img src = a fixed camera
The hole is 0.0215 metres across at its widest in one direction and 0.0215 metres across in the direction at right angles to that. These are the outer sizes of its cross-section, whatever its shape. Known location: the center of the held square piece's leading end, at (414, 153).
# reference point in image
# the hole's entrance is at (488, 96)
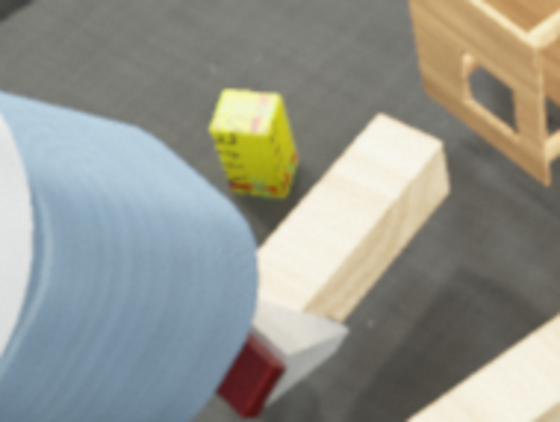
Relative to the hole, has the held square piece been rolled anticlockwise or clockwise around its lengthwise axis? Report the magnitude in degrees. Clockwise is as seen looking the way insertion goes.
0.0 degrees
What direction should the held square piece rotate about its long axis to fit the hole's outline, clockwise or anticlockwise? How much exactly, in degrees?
0.0 degrees
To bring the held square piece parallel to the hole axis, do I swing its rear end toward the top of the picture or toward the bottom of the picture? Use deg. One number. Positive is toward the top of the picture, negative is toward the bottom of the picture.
11.0
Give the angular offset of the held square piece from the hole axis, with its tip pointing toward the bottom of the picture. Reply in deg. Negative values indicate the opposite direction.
-11.0
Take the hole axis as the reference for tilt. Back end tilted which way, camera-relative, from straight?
Toward the camera.
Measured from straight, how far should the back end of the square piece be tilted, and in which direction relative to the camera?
9.1°, away from the camera
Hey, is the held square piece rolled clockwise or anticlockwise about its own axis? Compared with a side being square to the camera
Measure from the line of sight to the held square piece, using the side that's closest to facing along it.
Anticlockwise
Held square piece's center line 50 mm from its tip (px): (309, 277)
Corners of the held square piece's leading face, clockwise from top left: (379, 115), (441, 143), (448, 191), (388, 163)
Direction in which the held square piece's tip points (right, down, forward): [0.48, -0.73, 0.48]
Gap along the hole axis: 0.0286 m
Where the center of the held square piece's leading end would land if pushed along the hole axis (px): (488, 98)
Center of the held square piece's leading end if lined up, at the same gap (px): (414, 151)
